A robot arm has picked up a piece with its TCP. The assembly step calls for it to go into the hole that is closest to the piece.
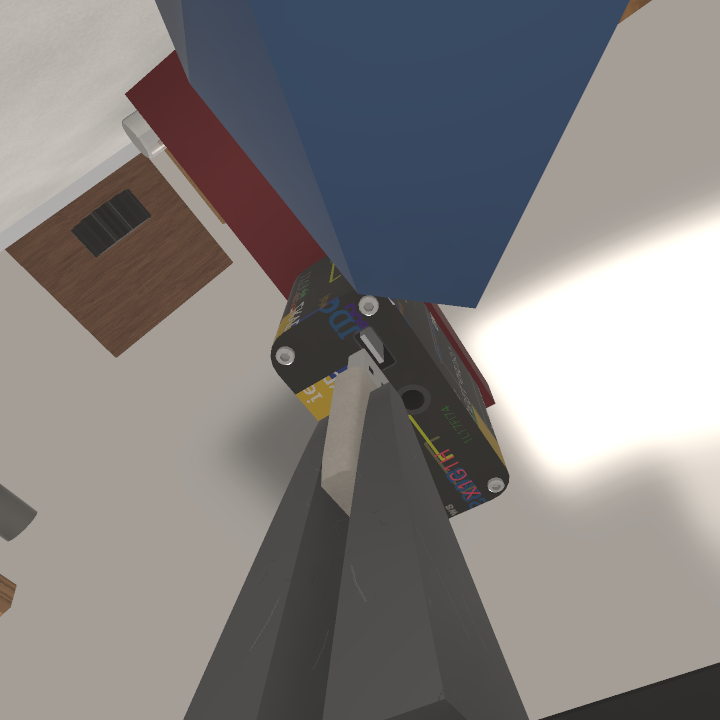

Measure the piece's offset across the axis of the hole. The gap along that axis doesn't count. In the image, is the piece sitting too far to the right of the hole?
No
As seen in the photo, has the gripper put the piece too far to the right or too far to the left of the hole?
It has put it too far to the left.
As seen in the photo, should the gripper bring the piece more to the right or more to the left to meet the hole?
It should bring it more to the right.
